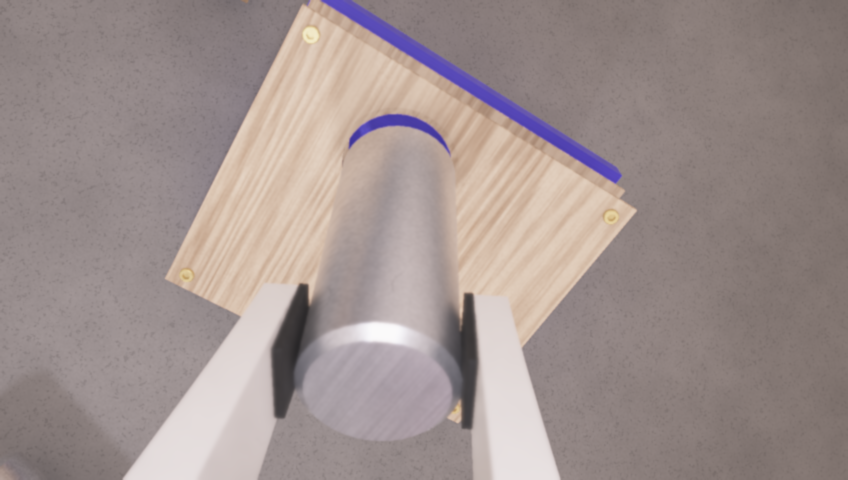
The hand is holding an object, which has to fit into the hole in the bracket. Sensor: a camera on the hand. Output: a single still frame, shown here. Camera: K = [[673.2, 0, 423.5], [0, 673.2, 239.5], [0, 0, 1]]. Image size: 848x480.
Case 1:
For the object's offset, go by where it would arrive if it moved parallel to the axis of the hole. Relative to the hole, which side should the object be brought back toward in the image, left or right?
Left
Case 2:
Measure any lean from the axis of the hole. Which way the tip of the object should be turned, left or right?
It should be turned to the right.
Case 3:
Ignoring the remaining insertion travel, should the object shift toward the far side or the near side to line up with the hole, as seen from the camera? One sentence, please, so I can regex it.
It should shift toward the far side.
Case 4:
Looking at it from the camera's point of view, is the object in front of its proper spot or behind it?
front
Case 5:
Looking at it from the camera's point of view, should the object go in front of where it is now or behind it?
behind
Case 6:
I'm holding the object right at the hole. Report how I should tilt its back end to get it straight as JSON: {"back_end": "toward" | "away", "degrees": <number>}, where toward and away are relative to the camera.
{"back_end": "toward", "degrees": 9}
